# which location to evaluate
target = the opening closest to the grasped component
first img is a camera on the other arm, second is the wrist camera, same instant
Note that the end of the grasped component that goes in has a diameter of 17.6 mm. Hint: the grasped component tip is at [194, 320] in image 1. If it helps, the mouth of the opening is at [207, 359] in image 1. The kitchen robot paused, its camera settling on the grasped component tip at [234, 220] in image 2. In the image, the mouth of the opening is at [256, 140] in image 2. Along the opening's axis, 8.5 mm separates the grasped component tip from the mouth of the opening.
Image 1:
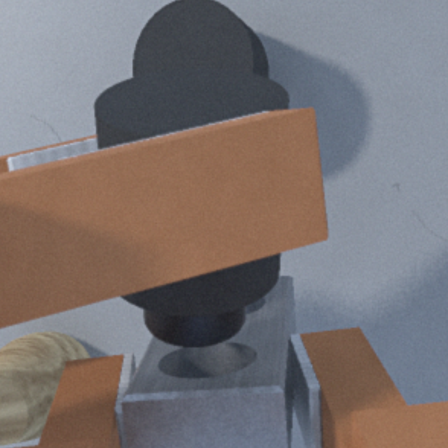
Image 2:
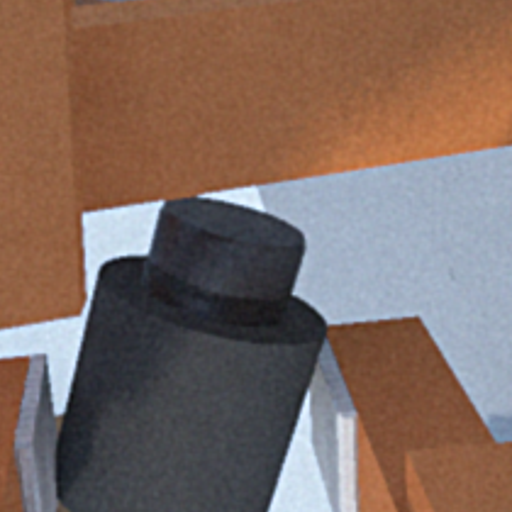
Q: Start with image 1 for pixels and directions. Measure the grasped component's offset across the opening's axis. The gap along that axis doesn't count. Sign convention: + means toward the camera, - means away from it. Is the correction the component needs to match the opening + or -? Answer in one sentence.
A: The correction is -.

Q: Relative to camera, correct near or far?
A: Far

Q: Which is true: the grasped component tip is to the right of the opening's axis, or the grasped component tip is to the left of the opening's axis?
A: Left

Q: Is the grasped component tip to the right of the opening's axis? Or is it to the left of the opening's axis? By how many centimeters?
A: 0.14 cm left

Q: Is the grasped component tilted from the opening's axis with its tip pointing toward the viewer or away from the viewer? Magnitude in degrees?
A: 14° away

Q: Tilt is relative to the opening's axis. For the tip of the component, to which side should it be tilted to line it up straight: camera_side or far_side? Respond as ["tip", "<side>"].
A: ["tip", "camera_side"]

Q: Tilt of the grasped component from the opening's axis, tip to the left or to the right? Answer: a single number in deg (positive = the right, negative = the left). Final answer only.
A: -5

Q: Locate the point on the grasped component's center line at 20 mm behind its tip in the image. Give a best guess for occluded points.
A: [192, 210]

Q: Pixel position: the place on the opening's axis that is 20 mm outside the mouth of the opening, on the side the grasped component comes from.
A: [195, 248]

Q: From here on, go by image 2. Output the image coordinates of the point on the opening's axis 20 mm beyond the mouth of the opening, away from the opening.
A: [253, 308]

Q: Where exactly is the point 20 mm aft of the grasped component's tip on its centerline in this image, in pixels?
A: [190, 378]

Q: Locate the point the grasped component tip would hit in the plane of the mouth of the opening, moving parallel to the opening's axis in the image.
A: [235, 146]

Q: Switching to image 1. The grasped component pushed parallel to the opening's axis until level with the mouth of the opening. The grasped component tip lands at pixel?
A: [200, 366]
